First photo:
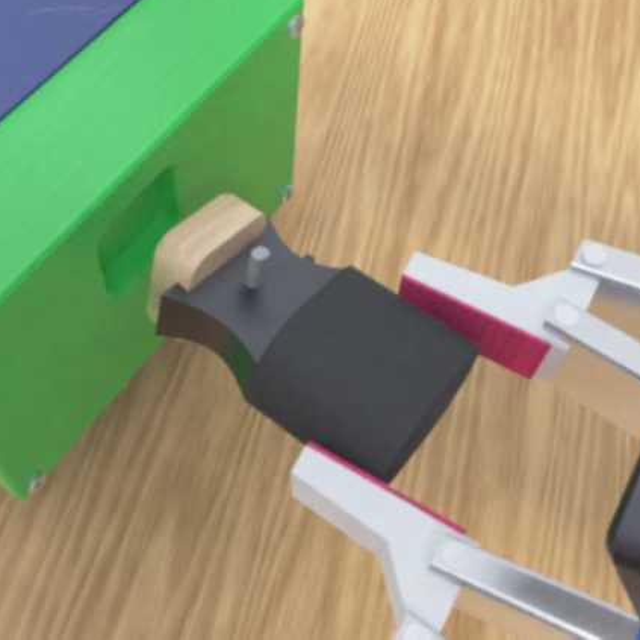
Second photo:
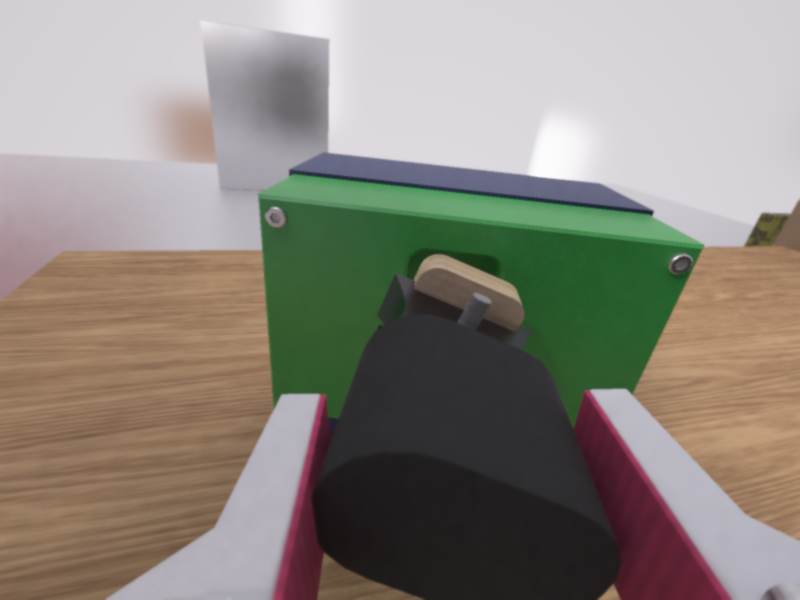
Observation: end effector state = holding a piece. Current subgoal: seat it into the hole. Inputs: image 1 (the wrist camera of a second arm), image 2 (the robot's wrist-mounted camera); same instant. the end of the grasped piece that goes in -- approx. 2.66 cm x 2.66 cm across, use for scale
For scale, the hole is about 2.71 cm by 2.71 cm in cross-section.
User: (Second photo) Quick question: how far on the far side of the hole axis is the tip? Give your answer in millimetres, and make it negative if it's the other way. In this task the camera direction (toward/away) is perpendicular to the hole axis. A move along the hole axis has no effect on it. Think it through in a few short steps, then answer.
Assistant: The second photo: tip at (454, 309), hole at (449, 297)
The first photo: tip at (187, 254), hole at (143, 233)
Let g be the gap along the axis, d the offset away from the second photo's camera, and s the offset to the right in the second photo
s ≈ 0.8 mm
In the second photo it looks 3.4 mm out along the axis: 0.45 g + 0.89 d - 0.01 s = 3.4
In the first photo it looks 10.9 mm out along the axis: 0.91 g + 0.42 d + 0.08 s = 10.9
Solving: g = 13.2 mm, d = -2.9 mm
=> -2.9
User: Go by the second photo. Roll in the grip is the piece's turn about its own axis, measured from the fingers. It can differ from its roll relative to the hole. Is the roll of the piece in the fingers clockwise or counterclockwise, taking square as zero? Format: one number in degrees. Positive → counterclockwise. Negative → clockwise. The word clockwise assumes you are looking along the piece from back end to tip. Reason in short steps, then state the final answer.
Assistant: Across its tip, its midline runs from (410, 291) to (496, 327)
Square in the fingers, that would run from (406, 307) to (502, 312)
So it's rolled about 22° clockwise
=> -22
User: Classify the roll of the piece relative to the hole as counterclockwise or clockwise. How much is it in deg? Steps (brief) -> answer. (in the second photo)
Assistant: Across its tip, its midline runs from (410, 291) to (496, 327)
Matched to the hole, that would run from (407, 303) to (501, 316)
So it's rolled about 17° clockwise
=> Clockwise, 17°
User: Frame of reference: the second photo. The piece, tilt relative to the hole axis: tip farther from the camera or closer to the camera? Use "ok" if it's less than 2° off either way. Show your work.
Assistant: Tip at (454, 309)
50 mm back along its center line: (457, 462)
If it were straight, that would be at (470, 466)
The difference has a component of 4.2 px closer to the camera
At about 4.59 px/mm, that's 4.2 / 4.59 = 0.9 mm
Its back end leans asin(0.9 / 50) = 1° that way, so its tip points farther from the camera
=> ok
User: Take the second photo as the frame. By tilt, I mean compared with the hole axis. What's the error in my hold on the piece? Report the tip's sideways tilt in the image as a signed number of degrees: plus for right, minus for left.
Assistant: 2°
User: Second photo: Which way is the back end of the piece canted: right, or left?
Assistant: It's canted left.
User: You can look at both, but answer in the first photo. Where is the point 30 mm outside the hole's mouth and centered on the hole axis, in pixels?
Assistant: (247, 299)
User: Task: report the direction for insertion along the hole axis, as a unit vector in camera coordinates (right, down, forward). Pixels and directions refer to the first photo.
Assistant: [-0.80, -0.48, 0.36]
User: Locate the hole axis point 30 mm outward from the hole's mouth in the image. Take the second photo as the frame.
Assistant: (455, 355)
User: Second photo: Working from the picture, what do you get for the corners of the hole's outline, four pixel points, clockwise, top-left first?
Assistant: (409, 249), (505, 260), (486, 340), (400, 330)
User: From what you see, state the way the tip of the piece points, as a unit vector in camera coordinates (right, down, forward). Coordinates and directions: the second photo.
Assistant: [0.11, -0.44, 0.89]
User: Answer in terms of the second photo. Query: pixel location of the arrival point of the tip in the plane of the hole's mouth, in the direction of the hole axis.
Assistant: (451, 287)
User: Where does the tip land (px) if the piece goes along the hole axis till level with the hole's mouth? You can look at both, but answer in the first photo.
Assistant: (142, 225)
